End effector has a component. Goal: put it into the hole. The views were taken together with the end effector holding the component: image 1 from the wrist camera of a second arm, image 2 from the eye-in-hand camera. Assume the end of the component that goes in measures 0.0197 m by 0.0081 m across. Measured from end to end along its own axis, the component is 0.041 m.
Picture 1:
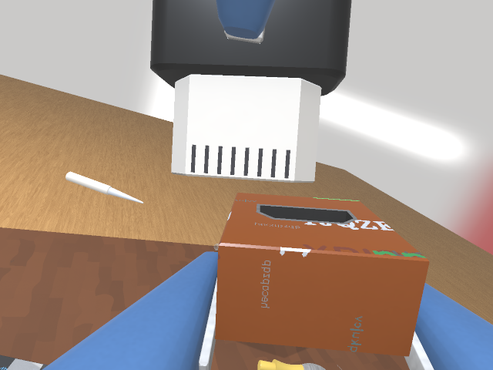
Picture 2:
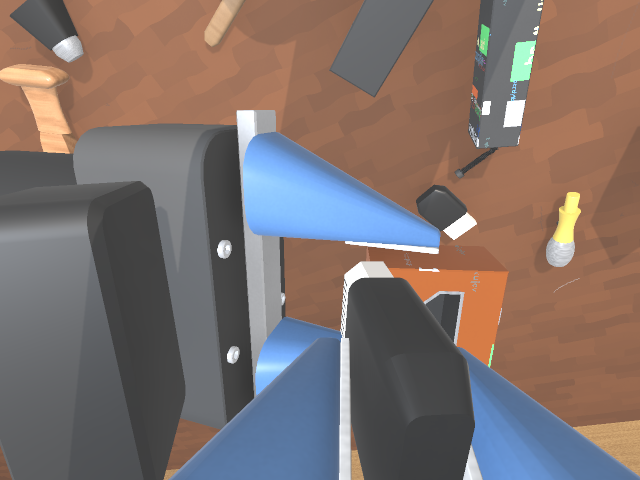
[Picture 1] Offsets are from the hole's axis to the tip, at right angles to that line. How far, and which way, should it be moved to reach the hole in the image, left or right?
11.2 mm right

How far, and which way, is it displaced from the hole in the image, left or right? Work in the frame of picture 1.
11.2 mm left

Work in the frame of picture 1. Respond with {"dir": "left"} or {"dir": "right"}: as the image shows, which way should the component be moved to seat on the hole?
{"dir": "right"}

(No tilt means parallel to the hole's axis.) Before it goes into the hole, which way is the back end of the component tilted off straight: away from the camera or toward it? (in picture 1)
The back end is tilted 9.4° away from the camera.

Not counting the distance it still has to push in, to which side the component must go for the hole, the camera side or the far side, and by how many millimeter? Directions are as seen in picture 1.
To the far side, 22.1 mm.

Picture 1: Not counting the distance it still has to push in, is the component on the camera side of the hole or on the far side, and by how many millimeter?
On the camera side, 22.1 mm.
